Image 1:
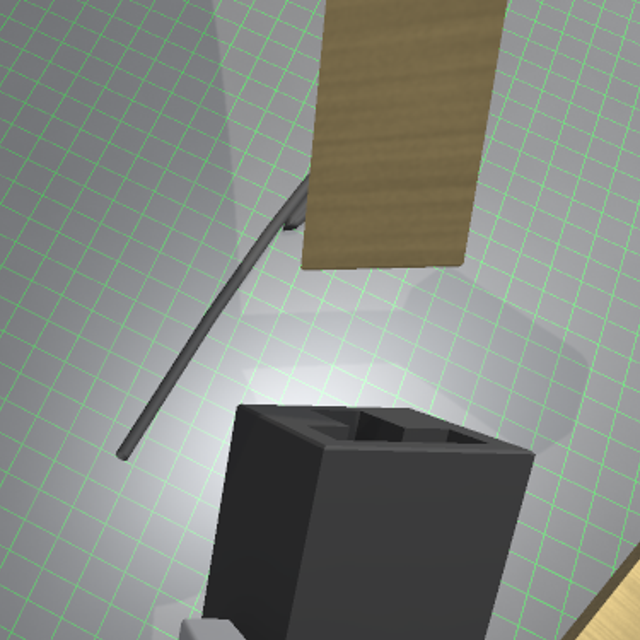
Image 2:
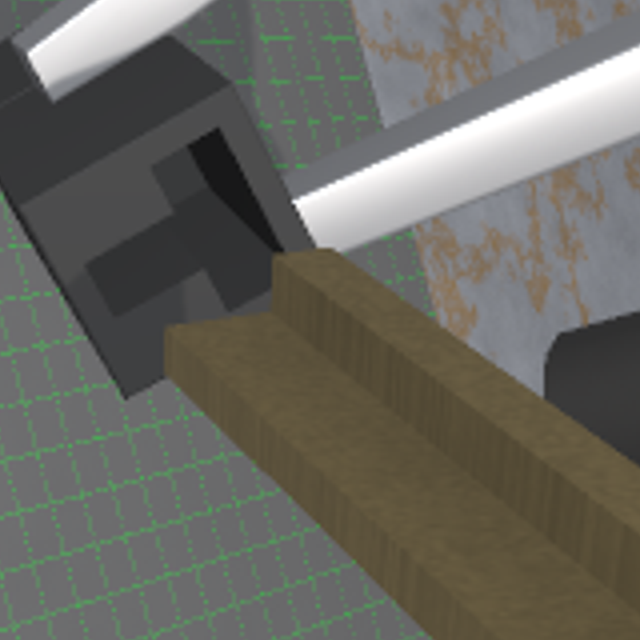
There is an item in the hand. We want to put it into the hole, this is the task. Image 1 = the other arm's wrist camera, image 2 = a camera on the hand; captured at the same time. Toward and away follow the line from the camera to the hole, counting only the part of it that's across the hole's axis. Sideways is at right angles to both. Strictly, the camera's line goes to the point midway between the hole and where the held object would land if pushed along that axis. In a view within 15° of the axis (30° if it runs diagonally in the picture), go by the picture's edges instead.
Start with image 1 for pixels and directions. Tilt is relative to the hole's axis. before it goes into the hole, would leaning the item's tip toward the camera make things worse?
no
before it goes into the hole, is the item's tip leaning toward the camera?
no
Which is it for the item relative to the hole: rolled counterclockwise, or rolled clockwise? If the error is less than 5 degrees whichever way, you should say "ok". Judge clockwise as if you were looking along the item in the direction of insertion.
clockwise
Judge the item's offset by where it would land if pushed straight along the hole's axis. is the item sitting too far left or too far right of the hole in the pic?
too far left
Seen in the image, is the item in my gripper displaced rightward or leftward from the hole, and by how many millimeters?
Leftward, 4 mm
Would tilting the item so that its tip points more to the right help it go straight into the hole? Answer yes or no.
no
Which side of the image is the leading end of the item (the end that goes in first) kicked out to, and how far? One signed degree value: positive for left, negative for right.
-4°
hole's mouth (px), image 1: (371, 425)
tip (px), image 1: (376, 255)
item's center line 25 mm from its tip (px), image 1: (404, 42)
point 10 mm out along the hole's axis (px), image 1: (387, 352)
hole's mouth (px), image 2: (178, 247)
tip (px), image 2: (244, 337)
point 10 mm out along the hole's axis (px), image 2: (198, 271)
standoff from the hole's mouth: 23 mm
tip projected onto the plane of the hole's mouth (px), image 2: (194, 277)
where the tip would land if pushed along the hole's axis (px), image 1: (342, 424)
